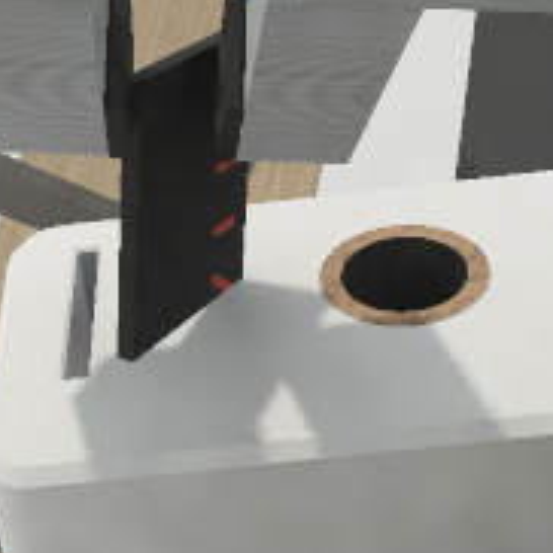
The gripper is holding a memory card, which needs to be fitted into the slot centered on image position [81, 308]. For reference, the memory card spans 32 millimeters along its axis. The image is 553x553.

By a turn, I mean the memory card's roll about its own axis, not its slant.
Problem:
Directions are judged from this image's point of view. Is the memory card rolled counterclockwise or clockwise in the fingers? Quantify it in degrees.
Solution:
31° clockwise
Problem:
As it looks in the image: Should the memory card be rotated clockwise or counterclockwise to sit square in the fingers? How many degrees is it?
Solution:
31° counterclockwise
